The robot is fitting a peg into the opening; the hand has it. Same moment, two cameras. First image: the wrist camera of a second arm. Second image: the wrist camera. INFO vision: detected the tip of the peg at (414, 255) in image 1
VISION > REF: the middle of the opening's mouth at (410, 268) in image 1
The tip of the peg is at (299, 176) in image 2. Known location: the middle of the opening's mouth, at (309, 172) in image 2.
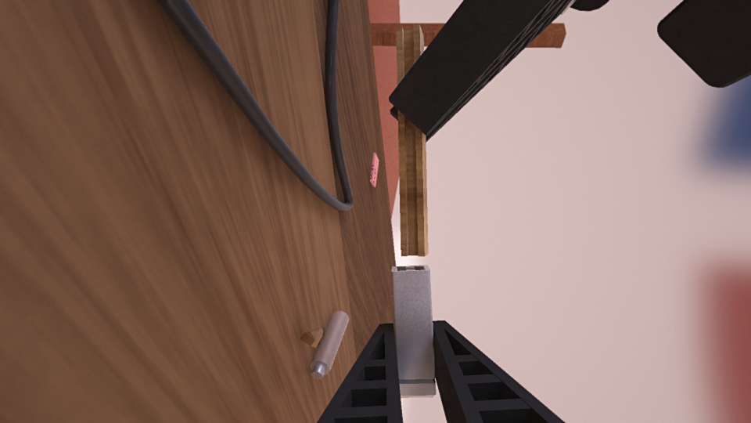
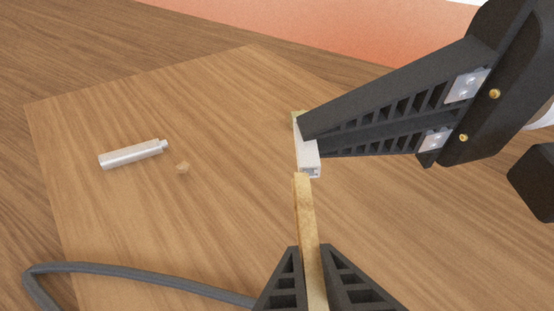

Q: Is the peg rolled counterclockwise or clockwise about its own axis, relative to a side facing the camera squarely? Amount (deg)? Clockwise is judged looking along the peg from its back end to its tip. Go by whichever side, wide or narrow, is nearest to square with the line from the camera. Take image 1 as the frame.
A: Clockwise, 11 degrees
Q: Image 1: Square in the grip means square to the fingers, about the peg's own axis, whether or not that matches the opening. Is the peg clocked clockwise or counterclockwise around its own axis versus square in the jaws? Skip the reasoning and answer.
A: Clockwise
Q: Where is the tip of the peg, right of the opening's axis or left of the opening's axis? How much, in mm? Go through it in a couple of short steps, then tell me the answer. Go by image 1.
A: Tip at (414, 255), opening at (410, 268)
Gap along the axis ≈ 3.3 mm
Pushed straight in, it lands at (415, 265)
Its miss has a component of 5.3 px right
Scale that way ≈ 3.22 px/mm
Offset = 5.3 / 3.22 = 1.6 mm
So: Right, 1.6 mm
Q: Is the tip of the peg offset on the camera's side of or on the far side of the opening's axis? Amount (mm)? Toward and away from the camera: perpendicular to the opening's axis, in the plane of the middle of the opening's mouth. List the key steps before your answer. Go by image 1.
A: Image 1: tip at (414, 255), opening at (410, 268)
Image 2: tip at (299, 176), opening at (309, 172)
Let g be the gap along the axis, d the offset away from image 1's camera, and s the offset to the right in image 1
s ≈ 1.6 mm
In image 1 it looks 4.1 mm out along the axis: 0.99 g + 0.14 d = 4.1
In image 2 it looks -5.3 mm across the axis (right is positive): -0.99 d + 0.15 s = -5.3
Solving: g = 3.4 mm, d = 5.6 mm
So: Far side, 5.6 mm
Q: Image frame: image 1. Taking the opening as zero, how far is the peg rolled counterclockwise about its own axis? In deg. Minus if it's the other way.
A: -13
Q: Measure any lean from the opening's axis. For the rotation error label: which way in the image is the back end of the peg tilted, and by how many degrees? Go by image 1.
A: Right, 2°
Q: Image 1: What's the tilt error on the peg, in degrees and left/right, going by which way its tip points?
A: 2° left
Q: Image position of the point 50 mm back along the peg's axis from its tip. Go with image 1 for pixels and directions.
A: (411, 98)
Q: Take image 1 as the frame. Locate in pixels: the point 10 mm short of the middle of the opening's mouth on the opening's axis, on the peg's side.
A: (408, 235)
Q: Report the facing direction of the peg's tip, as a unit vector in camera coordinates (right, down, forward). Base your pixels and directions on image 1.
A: [0.02, 1.00, 0.00]
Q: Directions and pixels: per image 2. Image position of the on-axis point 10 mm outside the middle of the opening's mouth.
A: (312, 189)
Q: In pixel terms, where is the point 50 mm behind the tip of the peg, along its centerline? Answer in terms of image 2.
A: (312, 281)
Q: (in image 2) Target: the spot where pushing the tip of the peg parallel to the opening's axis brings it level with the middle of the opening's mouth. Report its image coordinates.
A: (299, 171)
